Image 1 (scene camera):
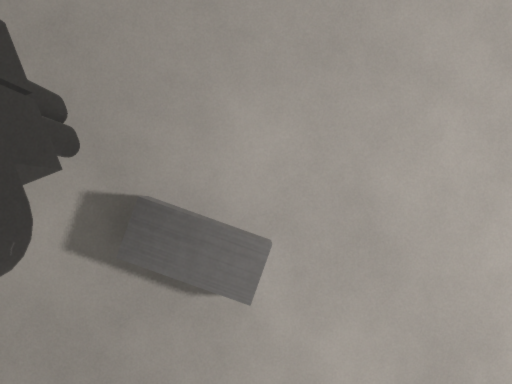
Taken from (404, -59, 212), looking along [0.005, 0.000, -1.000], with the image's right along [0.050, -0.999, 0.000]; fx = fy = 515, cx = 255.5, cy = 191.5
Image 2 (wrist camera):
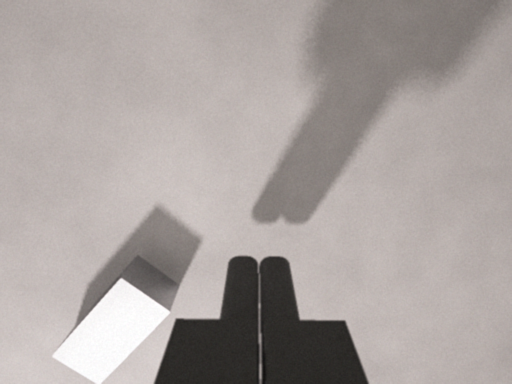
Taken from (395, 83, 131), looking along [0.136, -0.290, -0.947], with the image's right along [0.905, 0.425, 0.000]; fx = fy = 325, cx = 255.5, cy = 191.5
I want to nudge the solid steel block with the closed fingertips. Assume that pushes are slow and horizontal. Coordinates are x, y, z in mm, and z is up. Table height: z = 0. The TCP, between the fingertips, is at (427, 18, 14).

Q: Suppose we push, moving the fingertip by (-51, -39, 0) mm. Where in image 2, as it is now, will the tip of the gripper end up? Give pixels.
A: (112, 293)

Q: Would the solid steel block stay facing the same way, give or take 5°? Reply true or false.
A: false
